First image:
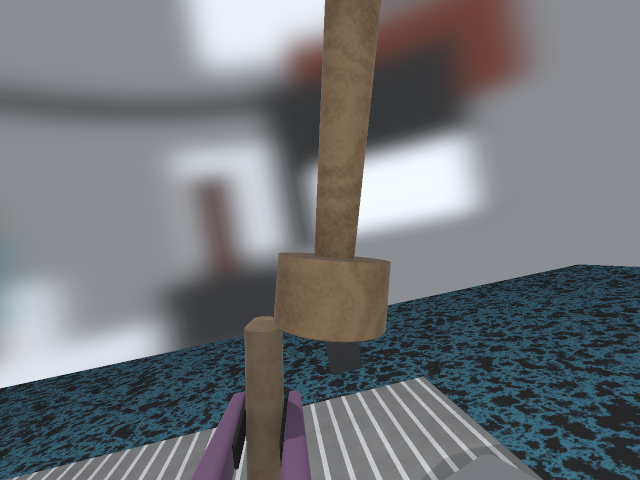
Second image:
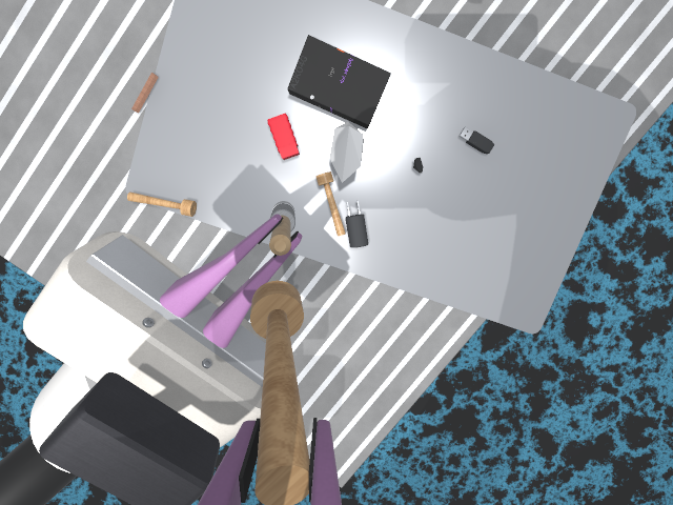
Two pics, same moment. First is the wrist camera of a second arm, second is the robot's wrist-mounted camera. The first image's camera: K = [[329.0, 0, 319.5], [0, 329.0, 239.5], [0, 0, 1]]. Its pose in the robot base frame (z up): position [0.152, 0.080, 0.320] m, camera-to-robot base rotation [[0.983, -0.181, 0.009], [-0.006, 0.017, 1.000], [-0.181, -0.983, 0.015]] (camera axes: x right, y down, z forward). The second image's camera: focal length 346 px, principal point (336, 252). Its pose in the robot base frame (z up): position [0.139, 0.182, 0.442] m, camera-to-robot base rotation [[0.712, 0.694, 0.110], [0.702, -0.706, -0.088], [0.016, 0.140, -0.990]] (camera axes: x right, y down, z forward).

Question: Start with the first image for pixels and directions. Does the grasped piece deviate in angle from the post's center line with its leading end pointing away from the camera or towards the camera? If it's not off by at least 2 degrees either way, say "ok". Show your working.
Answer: If it were straight, the grasped piece would be seen about 76° from end-on
It's seen about 75° from end-on
Its tail end leans 76 - 75 = 1° towards the camera, so its leading end points away from the camera
=> ok
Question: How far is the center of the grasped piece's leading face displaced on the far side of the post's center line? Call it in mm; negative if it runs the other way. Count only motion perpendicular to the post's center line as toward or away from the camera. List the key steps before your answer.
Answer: The first image: leading end at (329, 324), post at (263, 318)
The second image: leading end at (276, 302), post at (280, 246)
Let g be the gap along the axis, d the offset away from the first image's camera, and s the offset to the right in the first image
s ≈ 13.1 mm
In the first image it looks -1.7 mm out along the axis: 0.98 g + 0.21 d - 0.02 s = -1.7
In the second image it looks 22.8 mm out along the axis: 0.23 g - 0.82 d + 0.52 s = 22.8
Solving: g = 2.6 mm, d = -18.8 mm
=> -18.8
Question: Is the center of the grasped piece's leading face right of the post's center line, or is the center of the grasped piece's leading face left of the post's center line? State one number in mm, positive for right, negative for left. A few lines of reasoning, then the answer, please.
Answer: Leading end at (329, 324), post at (263, 318)
Gap along the axis ≈ 2.5 mm
Pushed straight on, it lands at (329, 338)
Its miss has a component of 64.5 px right
Scale that way ≈ 4.92 px/mm
Offset = 64.5 / 4.92 = 13.1 mm
=> 13.1
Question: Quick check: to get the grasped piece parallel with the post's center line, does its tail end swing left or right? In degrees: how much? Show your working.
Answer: Leading end at (329, 324)
50 mm back along its center line: (349, 42)
If it were straight, that would be at (323, 46)
The difference has a component of 25.1 px right
At about 5.56 px/mm, that's 25.1 / 5.56 = 4.5 mm
Its tail end leans asin(4.5 / 50) = 5° that way, so its leading end points left
=> Left, 5 degrees
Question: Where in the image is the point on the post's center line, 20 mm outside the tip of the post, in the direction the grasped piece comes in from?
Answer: (262, 231)
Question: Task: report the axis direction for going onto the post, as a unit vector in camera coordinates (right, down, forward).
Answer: [0.02, 1.00, -0.02]
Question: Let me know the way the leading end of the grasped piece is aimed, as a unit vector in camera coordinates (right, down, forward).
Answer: [-0.07, 1.00, 0.01]
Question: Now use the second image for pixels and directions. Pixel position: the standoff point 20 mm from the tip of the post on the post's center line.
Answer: (278, 260)
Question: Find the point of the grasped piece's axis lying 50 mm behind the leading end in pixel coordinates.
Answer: (280, 388)
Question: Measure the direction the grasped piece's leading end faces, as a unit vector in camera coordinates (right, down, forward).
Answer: [-0.18, -0.33, 0.93]
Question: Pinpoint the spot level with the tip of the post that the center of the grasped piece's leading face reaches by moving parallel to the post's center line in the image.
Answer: (277, 300)
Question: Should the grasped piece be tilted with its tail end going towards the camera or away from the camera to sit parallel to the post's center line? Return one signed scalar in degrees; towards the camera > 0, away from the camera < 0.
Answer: 4
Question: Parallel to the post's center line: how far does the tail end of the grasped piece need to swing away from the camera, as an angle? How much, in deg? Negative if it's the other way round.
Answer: -4
